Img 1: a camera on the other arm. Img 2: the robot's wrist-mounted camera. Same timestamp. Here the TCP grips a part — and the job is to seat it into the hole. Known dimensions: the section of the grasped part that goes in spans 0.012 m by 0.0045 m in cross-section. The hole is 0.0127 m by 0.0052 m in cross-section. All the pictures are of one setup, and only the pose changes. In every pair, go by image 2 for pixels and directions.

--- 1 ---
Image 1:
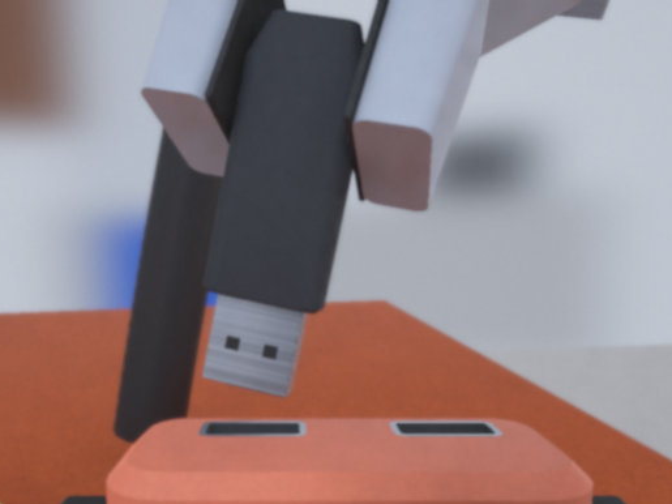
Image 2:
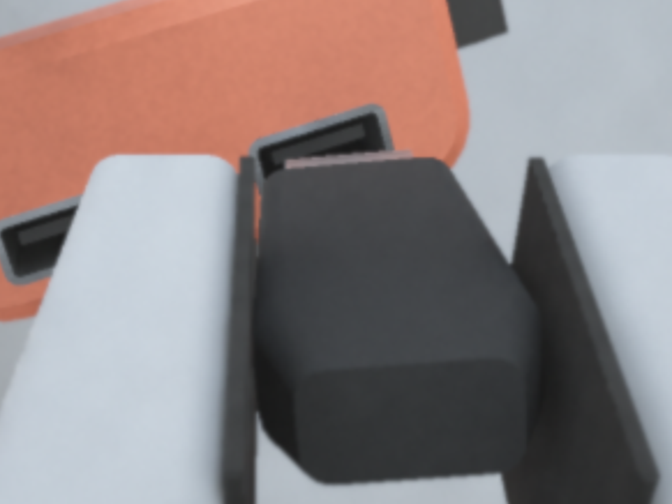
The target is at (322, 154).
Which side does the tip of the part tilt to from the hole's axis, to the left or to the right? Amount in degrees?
right, 11°
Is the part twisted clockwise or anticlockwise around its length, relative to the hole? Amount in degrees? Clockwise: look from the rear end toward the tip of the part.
clockwise, 10°
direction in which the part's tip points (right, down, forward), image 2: [0.03, -0.28, 0.96]
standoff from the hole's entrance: 6 mm

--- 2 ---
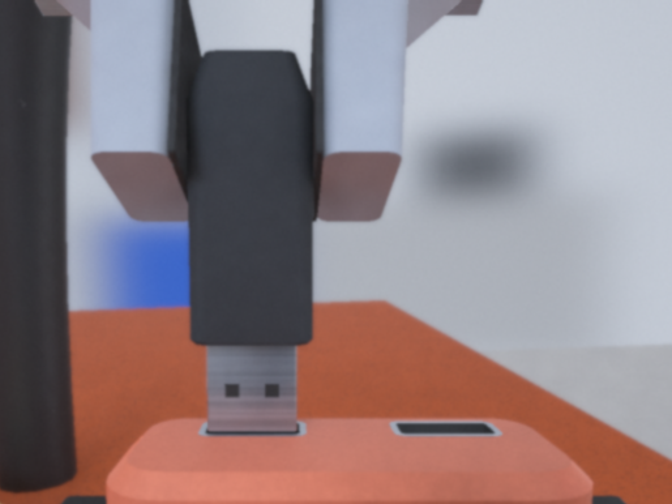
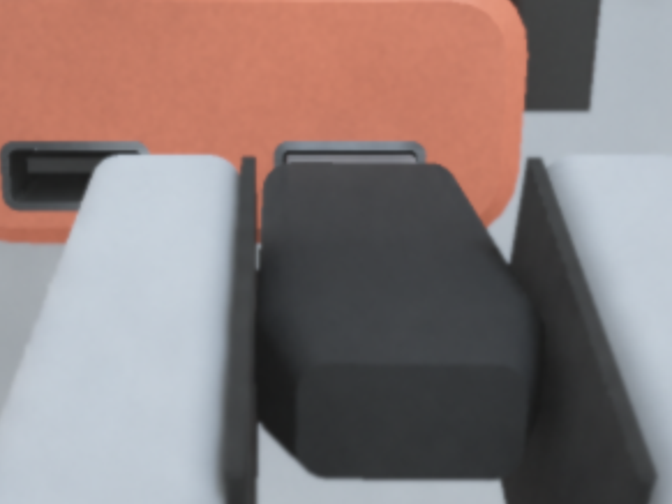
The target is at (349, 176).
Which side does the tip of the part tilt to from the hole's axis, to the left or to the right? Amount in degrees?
0°
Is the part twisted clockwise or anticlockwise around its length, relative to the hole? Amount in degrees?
0°
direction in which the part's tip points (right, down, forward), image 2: [0.03, -0.28, 0.96]
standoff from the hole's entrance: 0 mm

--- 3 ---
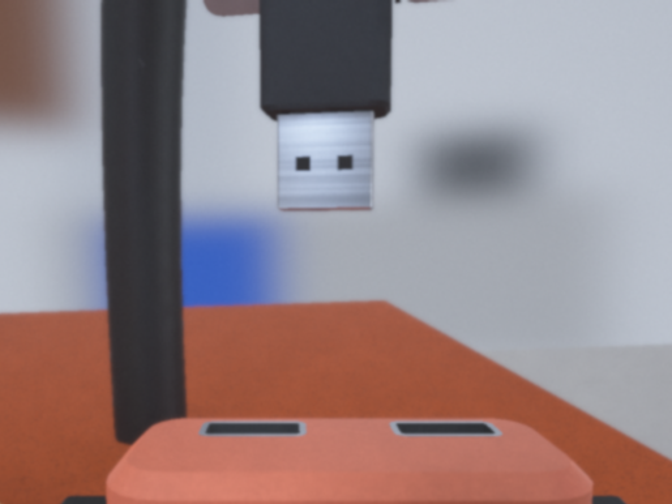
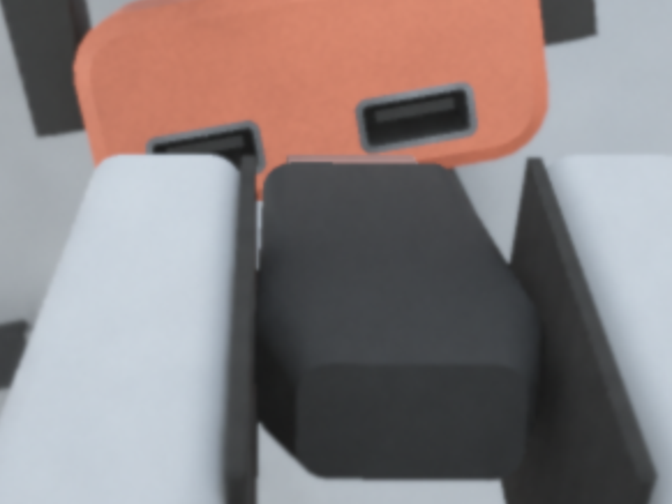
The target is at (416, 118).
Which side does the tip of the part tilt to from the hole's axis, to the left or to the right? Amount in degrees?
0°
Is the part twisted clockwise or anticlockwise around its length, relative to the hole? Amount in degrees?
clockwise, 10°
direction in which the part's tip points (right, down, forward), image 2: [0.03, -0.28, 0.96]
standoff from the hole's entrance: 29 mm

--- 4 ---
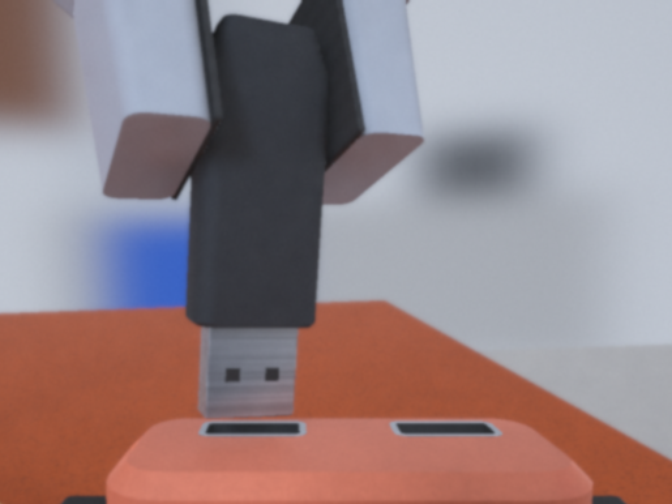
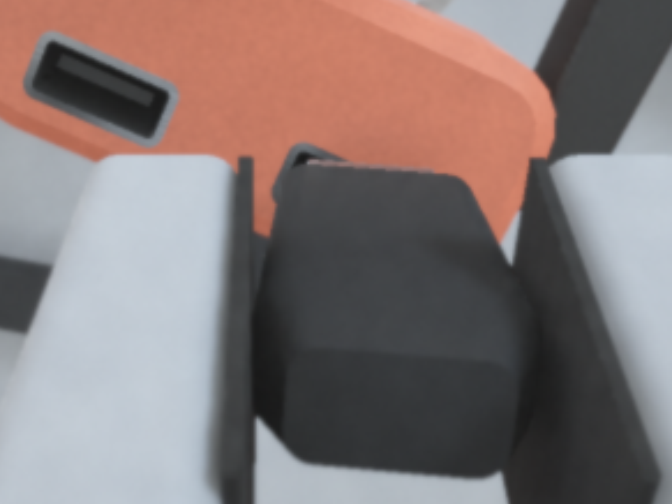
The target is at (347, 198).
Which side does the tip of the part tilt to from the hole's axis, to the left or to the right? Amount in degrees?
right, 2°
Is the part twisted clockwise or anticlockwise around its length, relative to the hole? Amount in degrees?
anticlockwise, 21°
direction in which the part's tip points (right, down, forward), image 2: [0.08, -0.25, 0.96]
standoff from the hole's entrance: 3 mm
